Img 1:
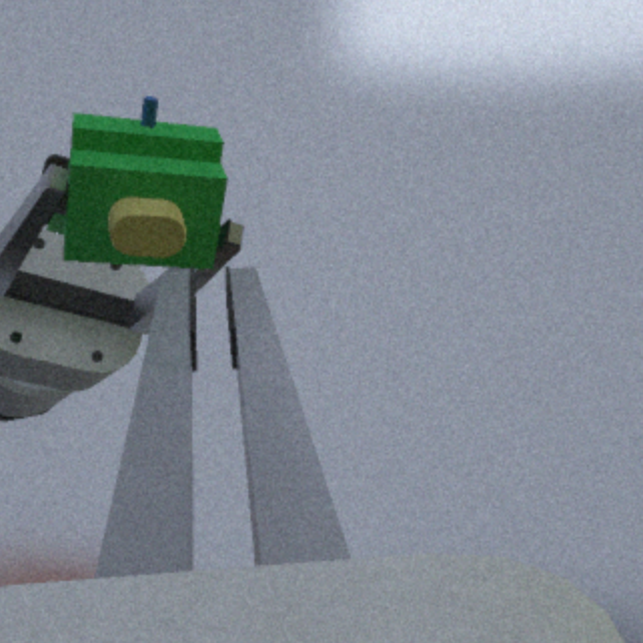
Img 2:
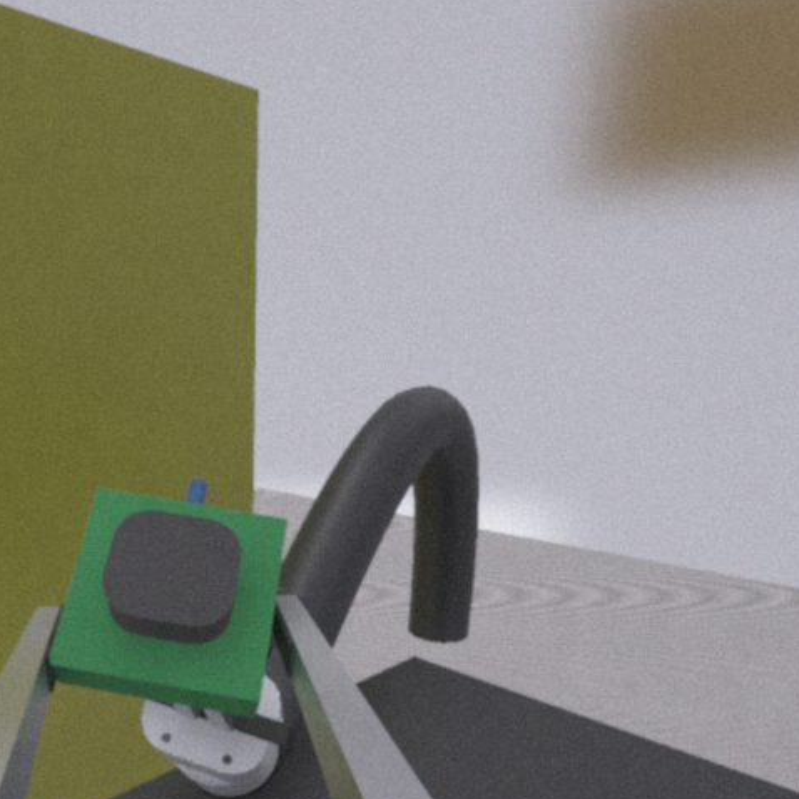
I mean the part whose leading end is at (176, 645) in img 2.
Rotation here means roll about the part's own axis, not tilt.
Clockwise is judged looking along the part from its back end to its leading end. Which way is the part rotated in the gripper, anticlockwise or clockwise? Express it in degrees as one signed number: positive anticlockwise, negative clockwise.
-14
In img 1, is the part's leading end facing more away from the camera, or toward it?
Toward
